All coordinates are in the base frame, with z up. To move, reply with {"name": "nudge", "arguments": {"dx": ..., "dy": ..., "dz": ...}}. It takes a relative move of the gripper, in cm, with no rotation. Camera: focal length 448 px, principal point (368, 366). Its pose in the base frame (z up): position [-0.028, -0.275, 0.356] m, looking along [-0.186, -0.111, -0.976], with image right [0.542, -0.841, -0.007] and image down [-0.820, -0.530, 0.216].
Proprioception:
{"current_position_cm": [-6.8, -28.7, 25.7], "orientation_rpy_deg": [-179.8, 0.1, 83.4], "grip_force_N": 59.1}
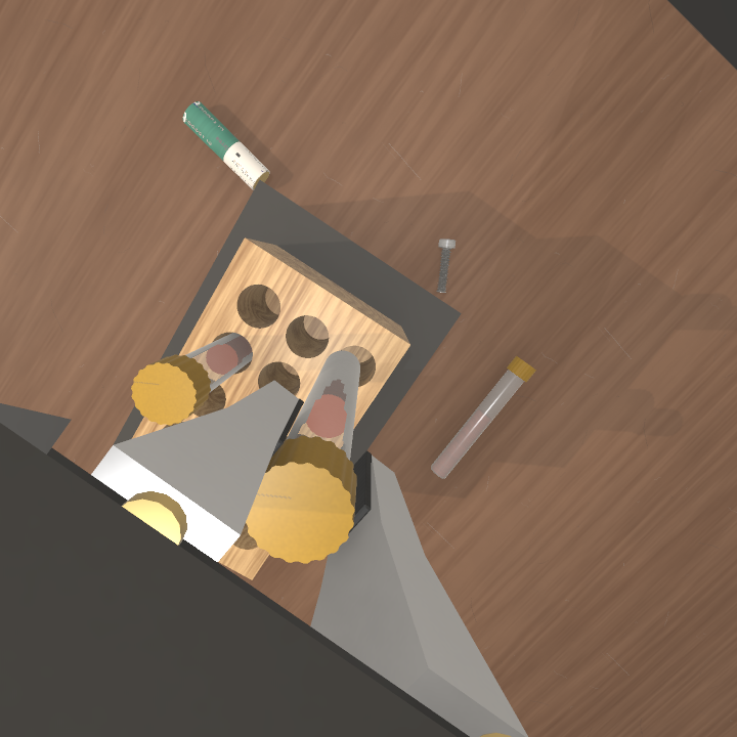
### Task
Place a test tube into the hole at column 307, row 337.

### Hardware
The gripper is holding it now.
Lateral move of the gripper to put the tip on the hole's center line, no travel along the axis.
{"name": "nudge", "arguments": {"dx": 0.2, "dy": 1.9, "dz": 0.0}}
